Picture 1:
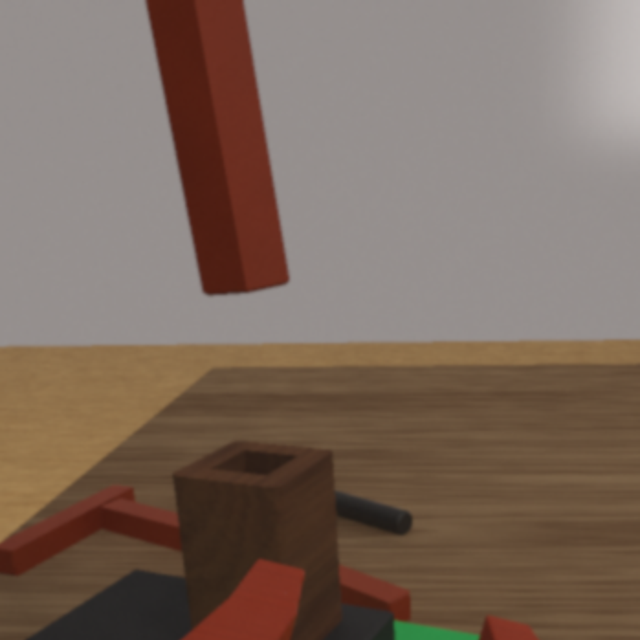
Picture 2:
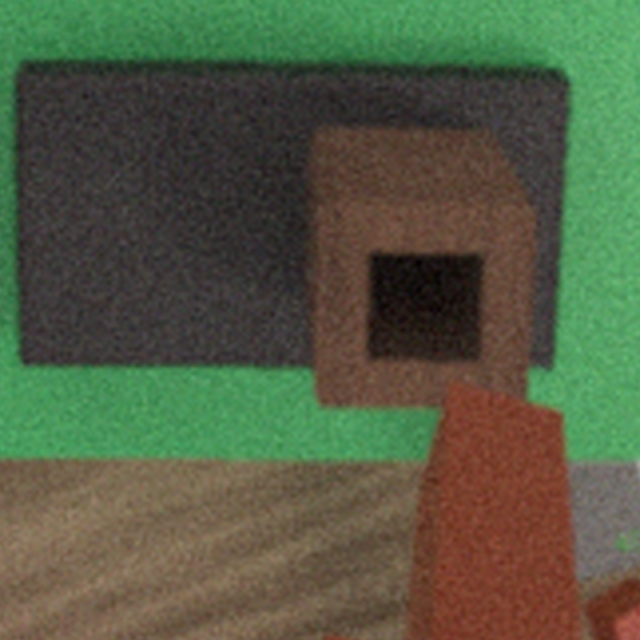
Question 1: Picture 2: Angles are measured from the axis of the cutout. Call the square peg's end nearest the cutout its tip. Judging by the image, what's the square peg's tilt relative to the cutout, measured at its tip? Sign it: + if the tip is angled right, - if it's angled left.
6°

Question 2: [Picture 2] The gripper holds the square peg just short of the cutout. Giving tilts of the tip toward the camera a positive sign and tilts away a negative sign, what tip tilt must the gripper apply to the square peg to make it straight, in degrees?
+2°

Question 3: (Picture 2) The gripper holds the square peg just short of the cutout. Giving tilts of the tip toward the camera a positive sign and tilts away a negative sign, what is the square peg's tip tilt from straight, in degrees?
-2°

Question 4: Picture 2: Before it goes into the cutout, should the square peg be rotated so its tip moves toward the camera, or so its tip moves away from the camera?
It should be rotated so its tip moves toward the camera.

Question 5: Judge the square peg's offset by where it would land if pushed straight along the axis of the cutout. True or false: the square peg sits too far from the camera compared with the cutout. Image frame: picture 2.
True

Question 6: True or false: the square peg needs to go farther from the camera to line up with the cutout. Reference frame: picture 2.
False

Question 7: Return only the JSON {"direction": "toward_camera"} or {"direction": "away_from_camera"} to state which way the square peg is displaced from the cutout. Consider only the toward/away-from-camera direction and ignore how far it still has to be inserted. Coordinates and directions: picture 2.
{"direction": "away_from_camera"}

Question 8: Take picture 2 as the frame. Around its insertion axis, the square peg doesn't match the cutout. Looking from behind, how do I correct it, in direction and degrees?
Counter-clockwise by 13°

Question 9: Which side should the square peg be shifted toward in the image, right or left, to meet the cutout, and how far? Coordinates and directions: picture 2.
Left, 2.6 mm

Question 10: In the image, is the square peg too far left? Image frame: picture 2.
No

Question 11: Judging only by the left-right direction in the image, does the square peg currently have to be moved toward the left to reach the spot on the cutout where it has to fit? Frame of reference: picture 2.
Yes
